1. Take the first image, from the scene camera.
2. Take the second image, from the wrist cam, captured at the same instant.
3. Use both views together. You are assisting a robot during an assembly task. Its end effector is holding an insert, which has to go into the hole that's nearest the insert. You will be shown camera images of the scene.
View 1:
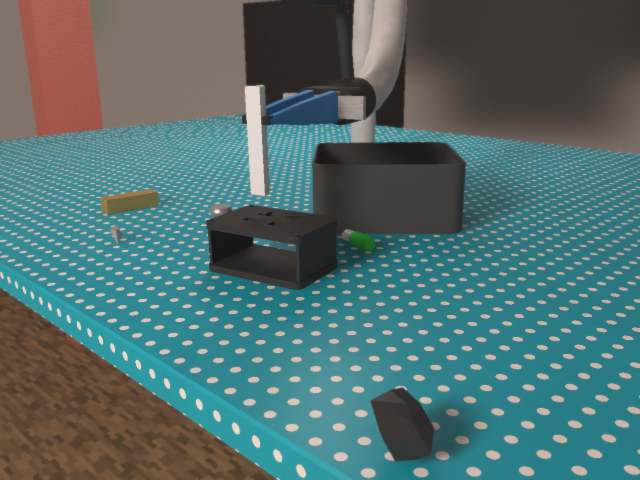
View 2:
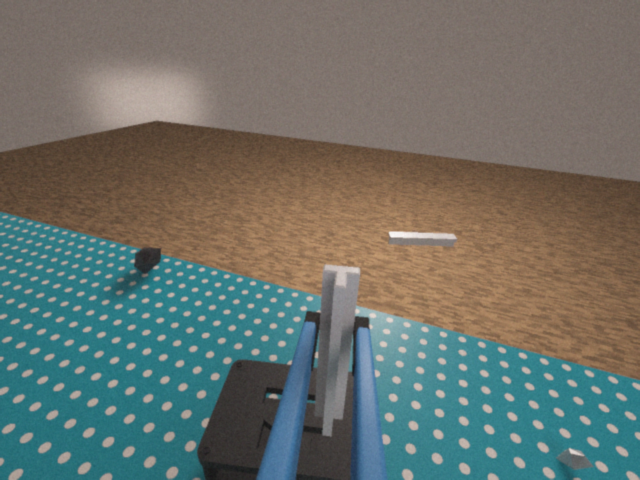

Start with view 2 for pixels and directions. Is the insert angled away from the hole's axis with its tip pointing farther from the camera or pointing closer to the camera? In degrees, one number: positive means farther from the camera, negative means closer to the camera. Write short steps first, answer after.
If it were straight, the insert would be seen about 32° from end-on
It's seen about 34° from end-on
Its top leans 34 - 32 = 2° farther from the camera, so its tip points closer to the camera
=> -2
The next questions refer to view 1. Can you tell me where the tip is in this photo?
[262, 193]
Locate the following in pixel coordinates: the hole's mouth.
[269, 213]
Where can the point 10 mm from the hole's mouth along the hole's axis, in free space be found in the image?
[269, 203]
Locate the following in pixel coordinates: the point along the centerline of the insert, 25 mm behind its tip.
[261, 167]
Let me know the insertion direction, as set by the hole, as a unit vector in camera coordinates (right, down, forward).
[0.01, 0.95, 0.30]
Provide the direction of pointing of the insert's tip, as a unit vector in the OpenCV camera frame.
[0.02, 0.95, 0.32]
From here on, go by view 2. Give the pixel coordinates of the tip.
[327, 422]
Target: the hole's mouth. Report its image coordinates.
[315, 440]
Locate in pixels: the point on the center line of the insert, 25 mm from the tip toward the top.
[330, 392]
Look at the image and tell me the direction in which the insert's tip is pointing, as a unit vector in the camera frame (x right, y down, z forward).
[-0.04, 0.88, 0.47]
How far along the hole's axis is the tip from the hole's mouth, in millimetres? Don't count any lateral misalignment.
18.4 mm
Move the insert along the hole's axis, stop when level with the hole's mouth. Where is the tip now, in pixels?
[326, 441]
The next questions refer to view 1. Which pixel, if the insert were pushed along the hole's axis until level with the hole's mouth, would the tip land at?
[263, 212]
